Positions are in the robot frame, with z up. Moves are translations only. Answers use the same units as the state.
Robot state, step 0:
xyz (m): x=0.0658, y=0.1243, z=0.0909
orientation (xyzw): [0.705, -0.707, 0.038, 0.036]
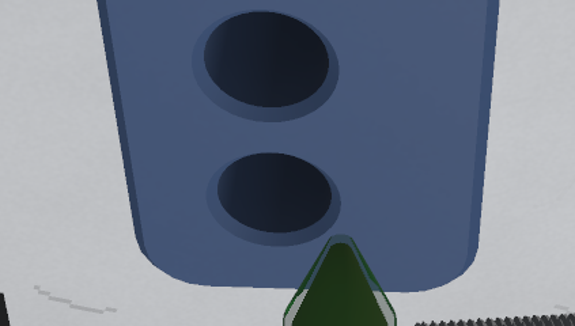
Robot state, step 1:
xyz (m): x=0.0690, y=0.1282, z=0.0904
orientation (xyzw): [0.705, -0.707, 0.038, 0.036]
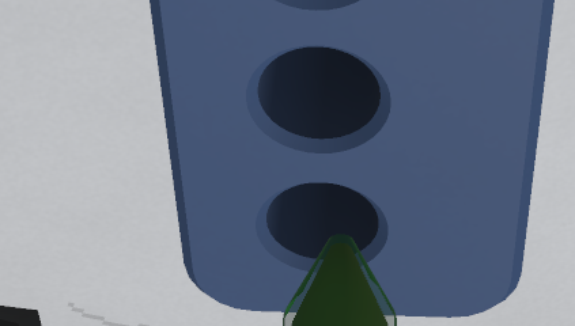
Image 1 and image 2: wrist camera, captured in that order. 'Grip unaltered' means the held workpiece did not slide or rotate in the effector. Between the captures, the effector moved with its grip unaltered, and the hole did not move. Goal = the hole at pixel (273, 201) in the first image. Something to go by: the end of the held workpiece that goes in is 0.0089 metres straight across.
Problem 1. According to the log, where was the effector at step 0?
x=0.0658, y=0.1243, z=0.0909
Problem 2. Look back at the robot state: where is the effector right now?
x=0.0690, y=0.1282, z=0.0904
